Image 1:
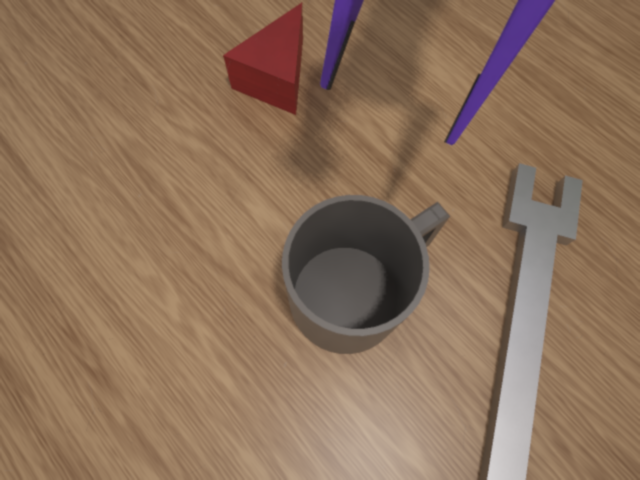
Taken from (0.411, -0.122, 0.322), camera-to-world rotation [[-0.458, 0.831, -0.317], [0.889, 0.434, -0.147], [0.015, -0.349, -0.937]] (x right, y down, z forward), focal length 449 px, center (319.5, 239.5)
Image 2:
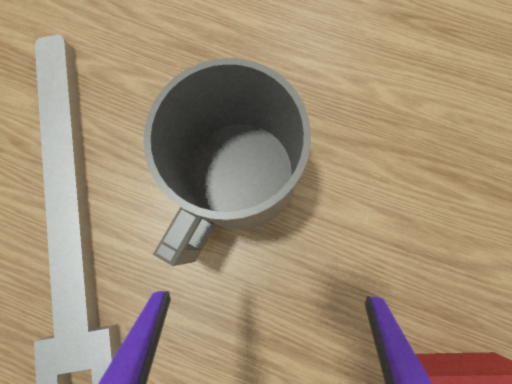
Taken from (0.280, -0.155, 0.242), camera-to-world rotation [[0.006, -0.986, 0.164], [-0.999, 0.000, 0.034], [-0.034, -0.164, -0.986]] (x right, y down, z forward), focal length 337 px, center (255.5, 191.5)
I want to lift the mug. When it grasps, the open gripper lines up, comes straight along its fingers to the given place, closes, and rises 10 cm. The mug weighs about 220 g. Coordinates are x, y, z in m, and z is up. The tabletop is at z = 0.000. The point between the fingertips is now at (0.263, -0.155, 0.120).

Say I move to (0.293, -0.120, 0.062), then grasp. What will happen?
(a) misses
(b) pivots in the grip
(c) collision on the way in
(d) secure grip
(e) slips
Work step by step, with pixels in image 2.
Open fingertips: (139, 220) and (265, 222)
Their height above the table: 0.062 m
Way in: clear.
The fingers overlap it by 0.020 m from their tips.
Width at the pads: 0.016 m
Once gripped, the pads press on it head-on.
Weight: about 220 g
Center of mass: (231, 169)
The pads can hold that.
Answer: d

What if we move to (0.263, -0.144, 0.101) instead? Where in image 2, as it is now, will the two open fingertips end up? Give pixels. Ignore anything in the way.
(156, 288) and (324, 292)

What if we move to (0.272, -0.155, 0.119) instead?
(172, 267) and (363, 271)

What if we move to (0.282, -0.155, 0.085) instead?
(192, 241) and (341, 244)

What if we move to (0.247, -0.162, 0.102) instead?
(199, 330) and (373, 335)

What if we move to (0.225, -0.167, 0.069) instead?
(221, 362) and (364, 366)

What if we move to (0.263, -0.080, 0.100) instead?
(6, 286) and (166, 290)
